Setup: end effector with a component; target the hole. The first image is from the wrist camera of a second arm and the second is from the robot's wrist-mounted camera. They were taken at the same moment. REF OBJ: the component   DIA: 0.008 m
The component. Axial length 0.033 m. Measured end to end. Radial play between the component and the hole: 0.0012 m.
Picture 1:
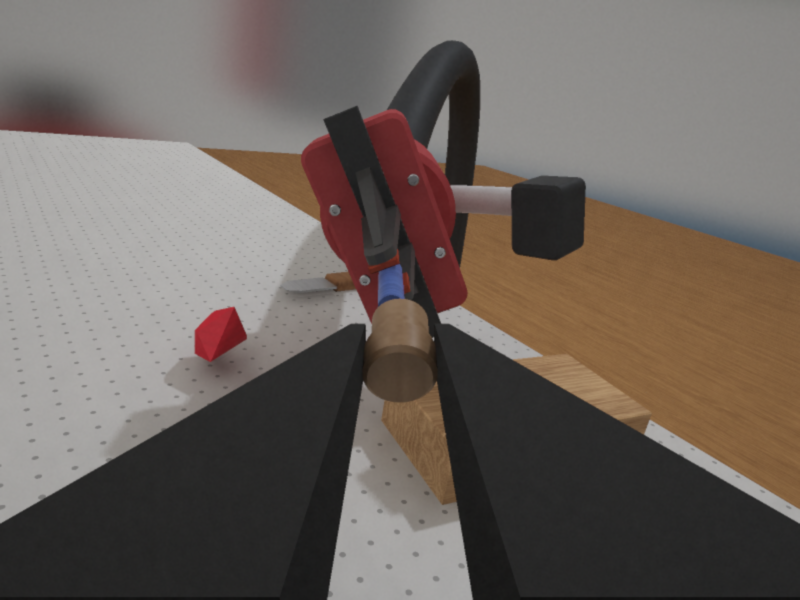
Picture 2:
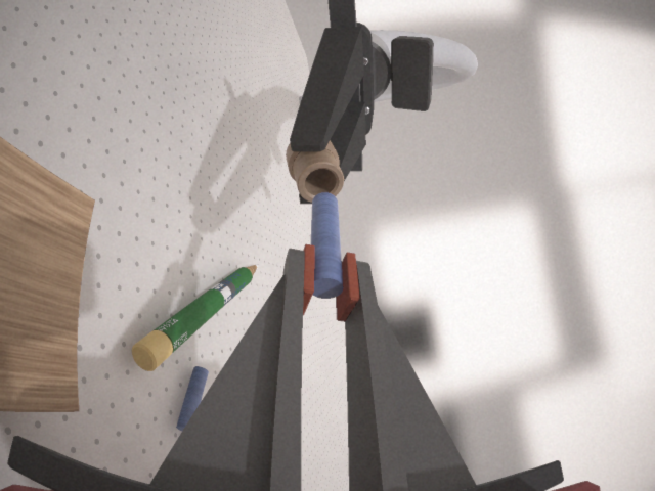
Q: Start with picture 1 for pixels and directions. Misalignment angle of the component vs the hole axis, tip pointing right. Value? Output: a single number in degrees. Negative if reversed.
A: 1
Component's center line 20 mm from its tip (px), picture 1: [390, 284]
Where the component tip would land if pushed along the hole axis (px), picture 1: [391, 322]
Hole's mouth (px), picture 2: [321, 183]
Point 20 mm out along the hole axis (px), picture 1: [400, 284]
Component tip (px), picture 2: [324, 203]
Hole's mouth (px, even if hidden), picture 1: [400, 321]
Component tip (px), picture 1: [391, 307]
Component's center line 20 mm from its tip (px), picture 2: [325, 249]
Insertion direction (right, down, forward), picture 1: [0.00, 0.55, -0.84]
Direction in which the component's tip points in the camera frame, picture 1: [0.02, 0.37, -0.93]
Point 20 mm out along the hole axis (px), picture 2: [334, 220]
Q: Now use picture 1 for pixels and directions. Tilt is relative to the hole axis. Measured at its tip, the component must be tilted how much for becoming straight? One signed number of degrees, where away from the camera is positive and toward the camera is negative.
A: +11°
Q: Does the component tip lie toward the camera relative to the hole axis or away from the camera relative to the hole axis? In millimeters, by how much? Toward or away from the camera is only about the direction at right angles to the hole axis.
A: 1 mm away
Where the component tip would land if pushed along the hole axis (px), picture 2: [320, 190]
